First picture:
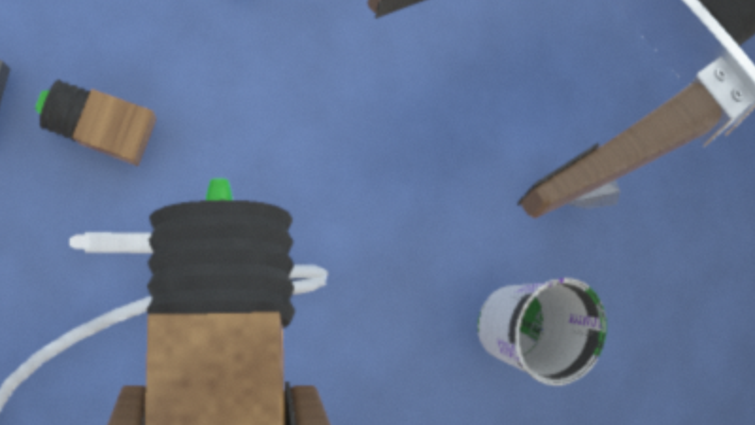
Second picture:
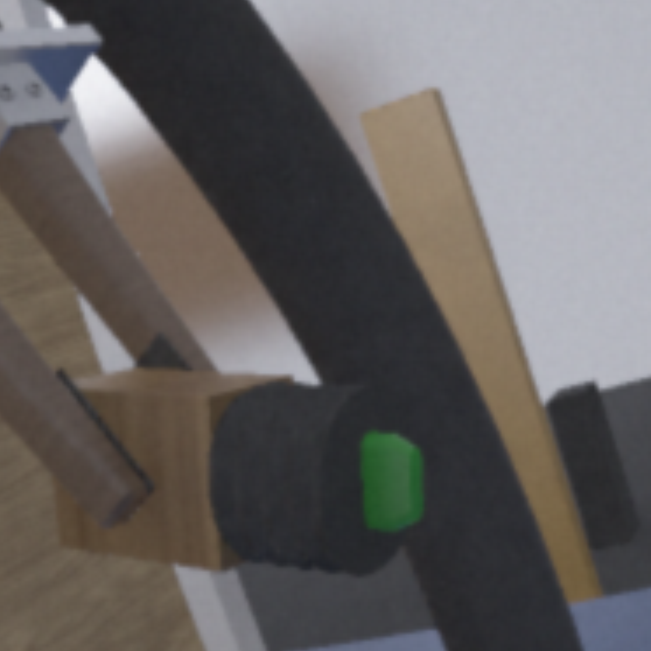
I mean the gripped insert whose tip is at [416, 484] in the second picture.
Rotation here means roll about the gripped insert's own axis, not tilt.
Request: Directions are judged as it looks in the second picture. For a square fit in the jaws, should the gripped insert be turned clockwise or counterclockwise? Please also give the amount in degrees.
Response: 7° counterclockwise

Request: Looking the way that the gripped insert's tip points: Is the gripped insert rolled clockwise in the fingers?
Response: No

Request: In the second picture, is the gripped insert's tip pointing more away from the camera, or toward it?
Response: Toward
